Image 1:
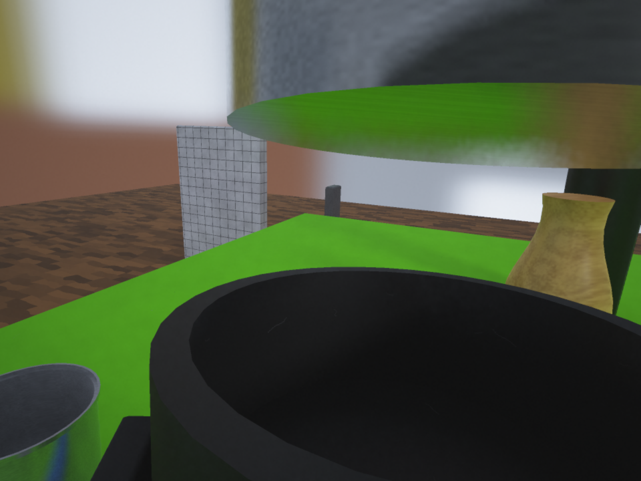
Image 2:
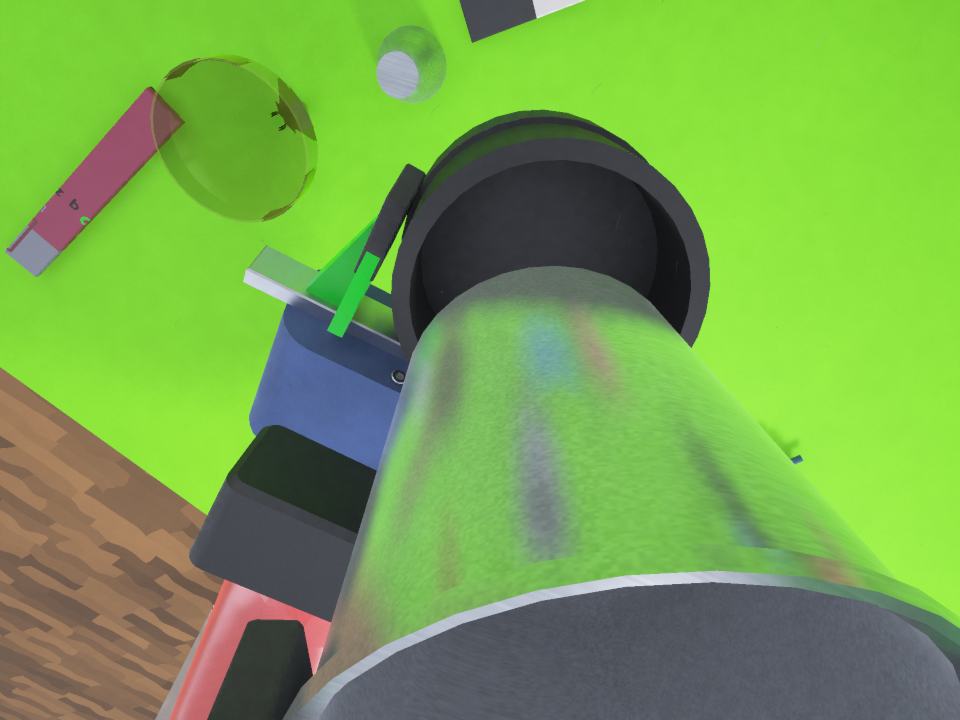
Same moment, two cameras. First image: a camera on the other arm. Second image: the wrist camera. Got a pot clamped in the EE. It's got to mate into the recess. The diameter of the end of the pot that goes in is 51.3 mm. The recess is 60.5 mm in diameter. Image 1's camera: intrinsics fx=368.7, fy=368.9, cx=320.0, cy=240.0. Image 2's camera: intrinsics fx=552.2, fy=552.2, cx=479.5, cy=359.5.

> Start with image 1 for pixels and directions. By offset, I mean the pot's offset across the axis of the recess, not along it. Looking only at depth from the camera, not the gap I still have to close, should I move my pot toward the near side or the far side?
Toward the far side.
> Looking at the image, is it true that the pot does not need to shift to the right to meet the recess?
Yes
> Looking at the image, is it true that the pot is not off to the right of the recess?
No
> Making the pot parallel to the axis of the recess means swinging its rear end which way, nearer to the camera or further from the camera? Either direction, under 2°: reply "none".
none
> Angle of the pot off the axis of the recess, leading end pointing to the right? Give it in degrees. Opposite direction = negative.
-1.9
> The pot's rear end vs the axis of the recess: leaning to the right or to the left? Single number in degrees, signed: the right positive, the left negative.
1.9
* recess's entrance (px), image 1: [416, 321]
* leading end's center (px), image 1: [471, 148]
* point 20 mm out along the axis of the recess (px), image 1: [429, 177]
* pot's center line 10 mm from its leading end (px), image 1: [485, 49]
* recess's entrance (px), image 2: [549, 306]
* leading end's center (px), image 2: [543, 396]
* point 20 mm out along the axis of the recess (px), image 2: [560, 349]
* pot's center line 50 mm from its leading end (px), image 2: [596, 651]
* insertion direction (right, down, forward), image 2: [0.01, -0.48, 0.88]
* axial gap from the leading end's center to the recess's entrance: 23.0 mm
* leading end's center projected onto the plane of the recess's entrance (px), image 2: [533, 341]
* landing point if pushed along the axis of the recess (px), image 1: [449, 349]
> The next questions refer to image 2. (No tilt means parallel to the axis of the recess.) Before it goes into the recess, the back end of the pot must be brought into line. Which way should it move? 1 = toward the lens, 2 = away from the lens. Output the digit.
1
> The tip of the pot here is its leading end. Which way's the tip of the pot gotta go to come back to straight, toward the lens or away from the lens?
Away
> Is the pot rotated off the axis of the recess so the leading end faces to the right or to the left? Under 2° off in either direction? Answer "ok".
ok
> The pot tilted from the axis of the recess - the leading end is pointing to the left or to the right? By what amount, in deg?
left, 0.9°
